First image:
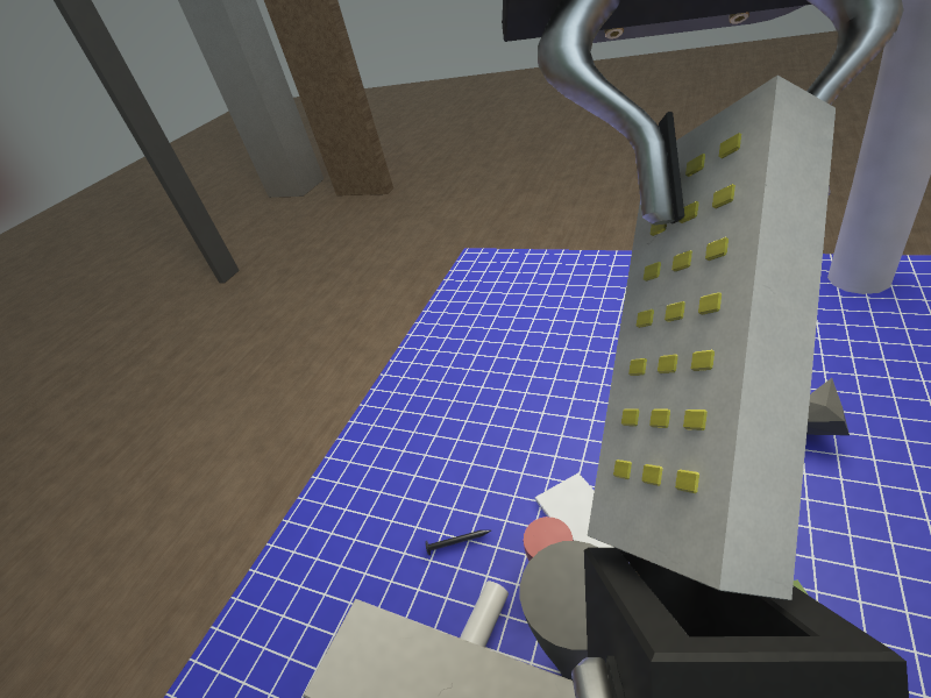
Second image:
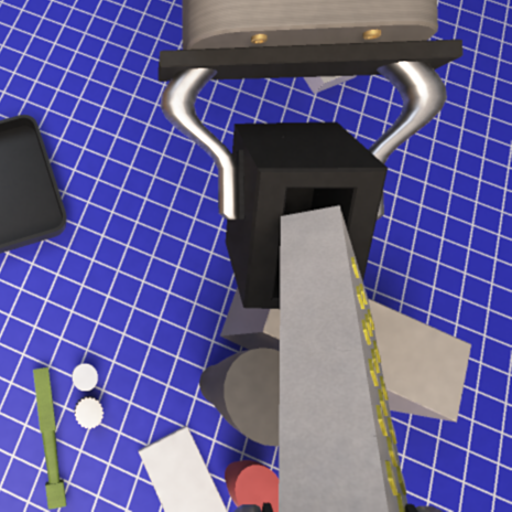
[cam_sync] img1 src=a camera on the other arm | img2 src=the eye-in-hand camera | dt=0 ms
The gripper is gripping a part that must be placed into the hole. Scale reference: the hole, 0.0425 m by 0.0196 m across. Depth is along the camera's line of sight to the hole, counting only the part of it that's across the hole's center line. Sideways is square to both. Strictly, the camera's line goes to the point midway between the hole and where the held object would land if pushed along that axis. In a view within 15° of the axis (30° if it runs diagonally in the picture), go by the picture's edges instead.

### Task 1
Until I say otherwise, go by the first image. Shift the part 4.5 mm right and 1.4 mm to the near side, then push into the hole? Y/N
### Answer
No. Swing the part's rear end 9.5° left and 10.9° to the near side, pivoting on its tip. Roll it 22.2° clockwise, as seen from its rear end. Then make that move, and slide it straight in.
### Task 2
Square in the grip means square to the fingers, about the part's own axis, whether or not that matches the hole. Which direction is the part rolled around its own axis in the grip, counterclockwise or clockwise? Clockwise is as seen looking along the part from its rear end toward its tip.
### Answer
counterclockwise
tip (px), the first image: [674, 563]
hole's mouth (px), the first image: [699, 585]
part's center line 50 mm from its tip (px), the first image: [704, 334]
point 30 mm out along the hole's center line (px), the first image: [691, 436]
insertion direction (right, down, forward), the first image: [0.02, 1.00, -0.07]
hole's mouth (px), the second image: [311, 247]
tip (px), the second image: [325, 260]
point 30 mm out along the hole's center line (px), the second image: [344, 306]
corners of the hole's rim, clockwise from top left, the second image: [287, 188], [354, 188], [333, 300], [273, 299]
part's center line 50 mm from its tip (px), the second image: [339, 391]
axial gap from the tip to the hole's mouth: 3.3 mm
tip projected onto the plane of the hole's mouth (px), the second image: [322, 255]
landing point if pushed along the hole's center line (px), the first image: [675, 580]
